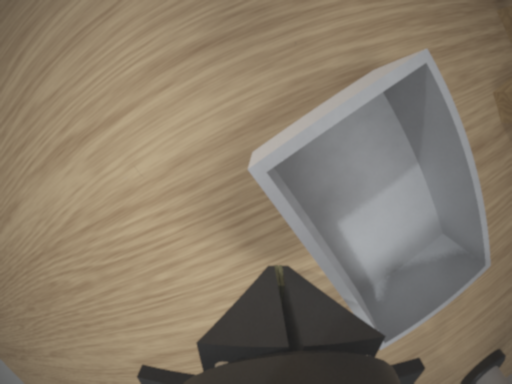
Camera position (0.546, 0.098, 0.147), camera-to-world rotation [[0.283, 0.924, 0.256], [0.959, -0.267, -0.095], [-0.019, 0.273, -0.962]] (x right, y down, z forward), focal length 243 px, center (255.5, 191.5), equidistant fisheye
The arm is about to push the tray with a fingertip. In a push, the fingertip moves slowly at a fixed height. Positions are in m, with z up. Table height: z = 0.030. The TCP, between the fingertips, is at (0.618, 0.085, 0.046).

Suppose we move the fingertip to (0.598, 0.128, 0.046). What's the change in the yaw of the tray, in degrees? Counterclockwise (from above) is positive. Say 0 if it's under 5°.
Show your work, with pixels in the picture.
The push goes from (277, 275) to (353, 216).
In the picture, it goes mostly right.
The center of mass is at (386, 210).
The push's line passes above the center of mass.
Pushing right, above the center of mass, turns it clockwise.
Answer: -17
